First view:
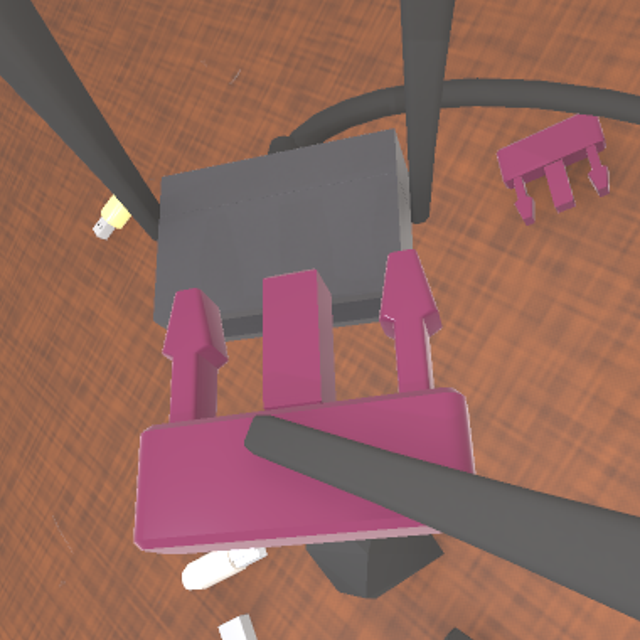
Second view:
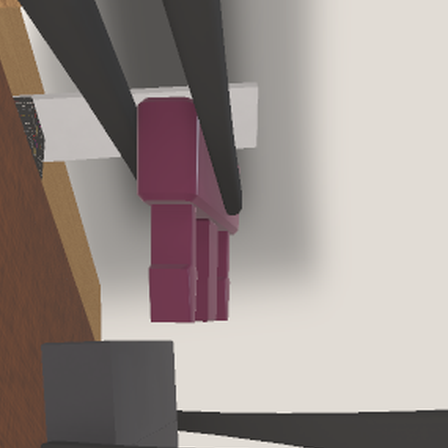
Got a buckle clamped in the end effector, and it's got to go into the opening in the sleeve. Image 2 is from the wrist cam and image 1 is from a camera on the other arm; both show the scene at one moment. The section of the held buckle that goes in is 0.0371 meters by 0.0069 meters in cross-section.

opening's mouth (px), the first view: (285, 320)
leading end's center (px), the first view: (297, 283)
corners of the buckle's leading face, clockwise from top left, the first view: (173, 291), (415, 248), (423, 275), (197, 314)
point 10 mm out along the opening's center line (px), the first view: (285, 376)
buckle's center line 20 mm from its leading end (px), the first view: (301, 424)
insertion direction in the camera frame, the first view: [-0.03, -0.97, 0.25]
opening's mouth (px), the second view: (118, 341)
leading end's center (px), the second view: (194, 321)
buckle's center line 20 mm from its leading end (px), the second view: (196, 215)
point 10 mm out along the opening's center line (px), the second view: (115, 294)
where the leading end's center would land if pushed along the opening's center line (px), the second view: (195, 337)
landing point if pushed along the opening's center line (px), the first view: (297, 262)
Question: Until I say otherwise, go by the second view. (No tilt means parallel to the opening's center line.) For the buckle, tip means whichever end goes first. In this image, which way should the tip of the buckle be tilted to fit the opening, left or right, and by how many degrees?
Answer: Right, 3 degrees
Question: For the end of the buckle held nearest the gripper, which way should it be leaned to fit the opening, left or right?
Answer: left
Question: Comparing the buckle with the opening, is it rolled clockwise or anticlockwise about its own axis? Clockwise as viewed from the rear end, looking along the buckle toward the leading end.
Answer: clockwise
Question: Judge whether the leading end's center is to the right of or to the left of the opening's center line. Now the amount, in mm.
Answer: 15 mm right
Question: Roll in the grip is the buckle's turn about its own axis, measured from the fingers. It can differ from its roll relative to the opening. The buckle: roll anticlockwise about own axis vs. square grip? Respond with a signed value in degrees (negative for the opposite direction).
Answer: -2
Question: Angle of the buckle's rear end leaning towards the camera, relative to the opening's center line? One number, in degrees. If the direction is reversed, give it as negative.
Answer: +4
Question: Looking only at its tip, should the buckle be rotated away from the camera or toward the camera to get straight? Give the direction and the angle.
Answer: Toward the camera, 4°
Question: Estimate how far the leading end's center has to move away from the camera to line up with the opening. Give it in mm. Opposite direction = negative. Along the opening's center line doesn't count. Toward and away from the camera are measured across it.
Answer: +14
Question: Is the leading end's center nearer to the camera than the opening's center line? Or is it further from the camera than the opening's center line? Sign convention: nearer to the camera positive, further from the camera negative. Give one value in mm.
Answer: +14
